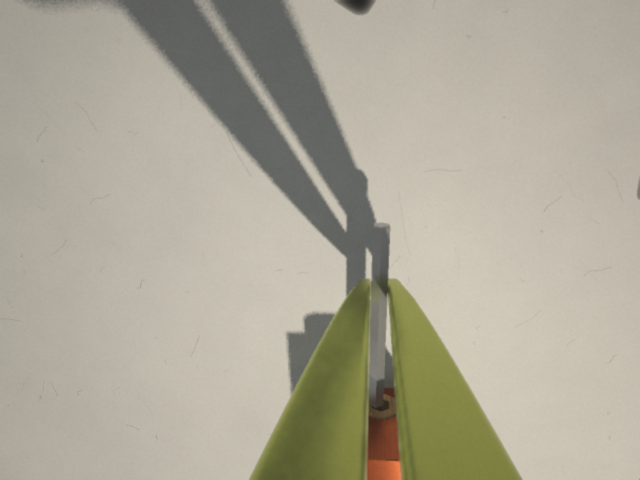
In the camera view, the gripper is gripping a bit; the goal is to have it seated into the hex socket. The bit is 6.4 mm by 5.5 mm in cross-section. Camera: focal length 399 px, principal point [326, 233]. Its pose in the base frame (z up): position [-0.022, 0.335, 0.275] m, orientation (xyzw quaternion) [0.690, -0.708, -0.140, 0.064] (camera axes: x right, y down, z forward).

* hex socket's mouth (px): [380, 404]
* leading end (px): [375, 402]
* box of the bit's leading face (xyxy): [367, 397, 383, 408]
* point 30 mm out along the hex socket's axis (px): [380, 332]
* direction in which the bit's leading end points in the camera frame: [0.01, 0.96, 0.29]
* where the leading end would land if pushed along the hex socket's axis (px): [375, 407]
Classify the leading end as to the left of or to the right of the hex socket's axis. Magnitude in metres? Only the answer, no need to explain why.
0.0019 m left
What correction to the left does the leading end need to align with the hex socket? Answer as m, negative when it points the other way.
-0.0019
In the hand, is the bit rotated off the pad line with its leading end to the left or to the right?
left
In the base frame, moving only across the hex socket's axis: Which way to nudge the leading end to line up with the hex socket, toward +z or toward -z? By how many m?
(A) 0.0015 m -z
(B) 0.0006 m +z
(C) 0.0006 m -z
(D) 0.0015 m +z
A
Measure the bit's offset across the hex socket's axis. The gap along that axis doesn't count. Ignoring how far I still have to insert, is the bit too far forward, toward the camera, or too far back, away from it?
It's too far forward.
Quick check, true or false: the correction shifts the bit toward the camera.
False
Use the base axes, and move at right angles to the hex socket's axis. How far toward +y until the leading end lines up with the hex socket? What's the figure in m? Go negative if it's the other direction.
-0.0020
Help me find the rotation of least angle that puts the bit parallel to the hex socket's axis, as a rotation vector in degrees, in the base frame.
[0, 0, 2]
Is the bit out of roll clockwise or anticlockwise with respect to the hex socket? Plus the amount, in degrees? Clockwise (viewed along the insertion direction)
1 degree clockwise
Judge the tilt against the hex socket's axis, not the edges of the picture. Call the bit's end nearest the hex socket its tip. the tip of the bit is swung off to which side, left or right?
left
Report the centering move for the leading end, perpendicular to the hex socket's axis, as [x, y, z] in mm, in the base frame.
[0.0, -2.0, -1.5]
